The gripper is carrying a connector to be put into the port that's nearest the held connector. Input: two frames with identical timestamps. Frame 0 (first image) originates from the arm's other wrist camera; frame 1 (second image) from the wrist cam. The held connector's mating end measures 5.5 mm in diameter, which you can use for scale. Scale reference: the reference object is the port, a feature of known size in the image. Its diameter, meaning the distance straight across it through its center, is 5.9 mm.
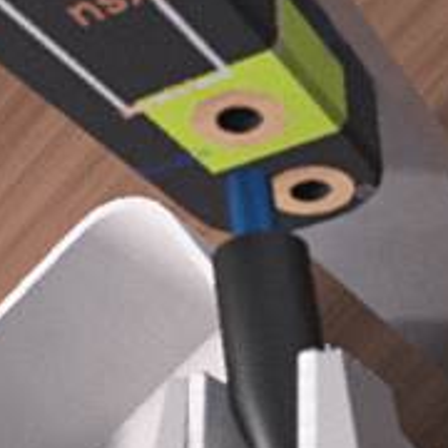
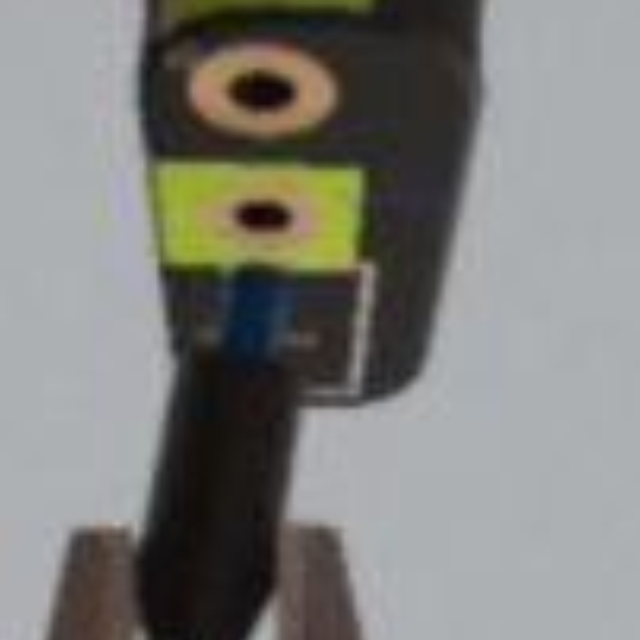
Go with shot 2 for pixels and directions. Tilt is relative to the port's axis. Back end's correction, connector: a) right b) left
a
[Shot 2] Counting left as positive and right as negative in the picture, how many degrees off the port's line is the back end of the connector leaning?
5°
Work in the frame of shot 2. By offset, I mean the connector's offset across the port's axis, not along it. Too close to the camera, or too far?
Too close.
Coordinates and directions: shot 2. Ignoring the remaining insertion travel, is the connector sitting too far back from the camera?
No.
